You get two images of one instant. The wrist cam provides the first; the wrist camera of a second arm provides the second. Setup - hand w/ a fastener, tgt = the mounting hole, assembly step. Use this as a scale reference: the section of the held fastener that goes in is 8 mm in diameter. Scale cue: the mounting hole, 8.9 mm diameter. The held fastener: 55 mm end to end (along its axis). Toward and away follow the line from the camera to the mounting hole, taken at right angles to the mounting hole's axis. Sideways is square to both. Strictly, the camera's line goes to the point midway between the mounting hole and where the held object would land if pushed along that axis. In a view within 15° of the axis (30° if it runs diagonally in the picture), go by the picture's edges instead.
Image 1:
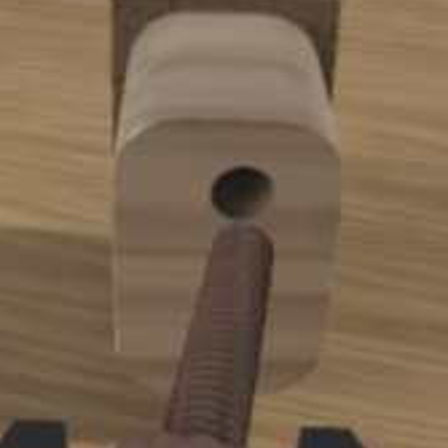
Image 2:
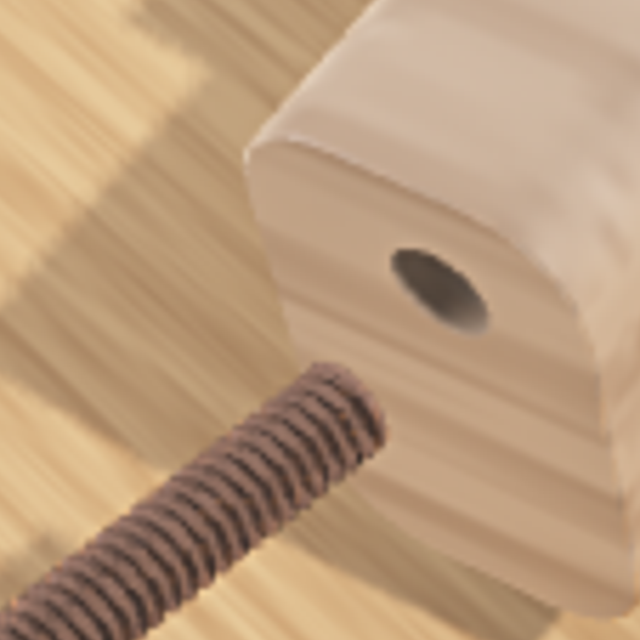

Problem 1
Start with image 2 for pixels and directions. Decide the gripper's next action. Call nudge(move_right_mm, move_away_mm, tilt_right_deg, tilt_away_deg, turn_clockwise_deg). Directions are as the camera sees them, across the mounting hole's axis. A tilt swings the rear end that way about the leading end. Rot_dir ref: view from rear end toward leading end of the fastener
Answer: nudge(-0.2, -0.9, 11, 2, 0)
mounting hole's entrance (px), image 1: (243, 195)
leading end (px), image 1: (243, 249)
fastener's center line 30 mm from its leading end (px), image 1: (213, 392)
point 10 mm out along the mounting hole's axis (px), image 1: (245, 238)
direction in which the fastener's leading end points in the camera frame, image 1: [0.14, -0.42, 0.90]
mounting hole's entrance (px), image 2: (440, 292)
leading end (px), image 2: (351, 404)
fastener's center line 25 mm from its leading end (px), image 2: (97, 604)
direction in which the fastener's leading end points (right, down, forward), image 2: [0.65, -0.59, 0.48]
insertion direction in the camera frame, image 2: [0.53, -0.73, 0.43]
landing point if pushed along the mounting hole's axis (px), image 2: (439, 299)
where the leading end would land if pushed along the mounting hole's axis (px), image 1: (240, 200)
